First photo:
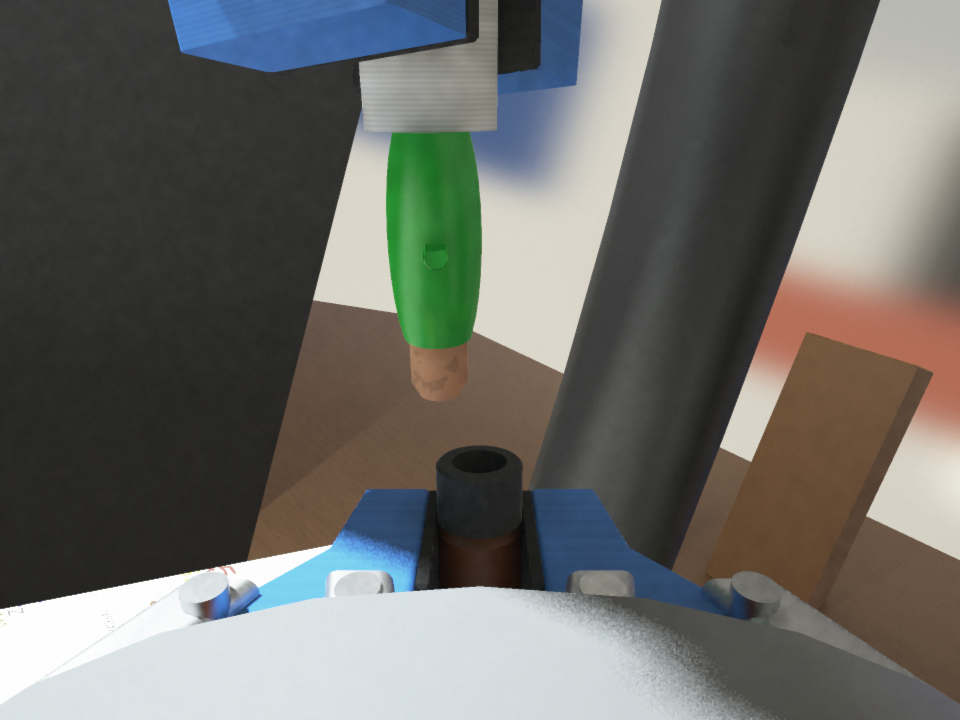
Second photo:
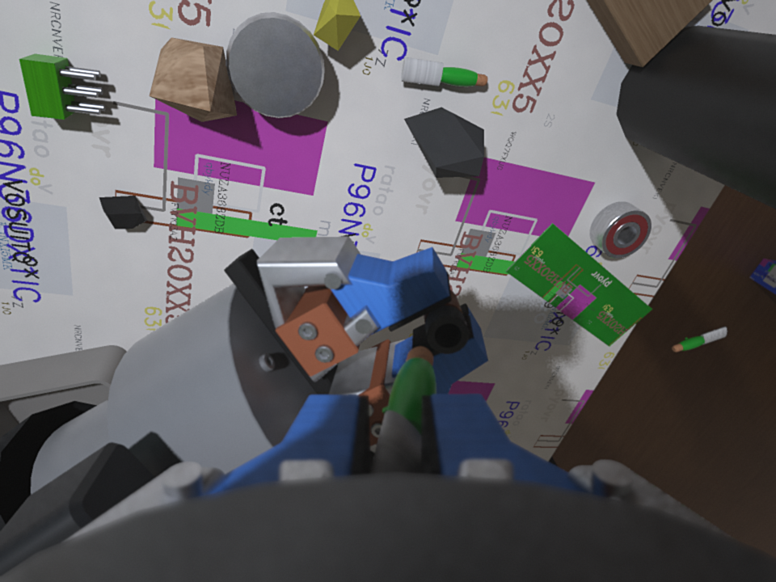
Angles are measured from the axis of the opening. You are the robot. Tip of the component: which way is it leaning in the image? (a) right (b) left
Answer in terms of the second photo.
a

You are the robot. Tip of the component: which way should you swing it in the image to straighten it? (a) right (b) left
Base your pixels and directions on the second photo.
b

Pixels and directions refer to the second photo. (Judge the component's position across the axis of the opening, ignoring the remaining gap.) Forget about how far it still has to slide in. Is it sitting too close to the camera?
Yes

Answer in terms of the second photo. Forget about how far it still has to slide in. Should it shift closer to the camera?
No

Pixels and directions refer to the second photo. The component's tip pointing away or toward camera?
toward

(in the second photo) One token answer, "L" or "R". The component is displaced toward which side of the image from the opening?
L

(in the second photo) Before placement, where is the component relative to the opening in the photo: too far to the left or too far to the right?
It's too far to the left.

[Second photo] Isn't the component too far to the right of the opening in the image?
No
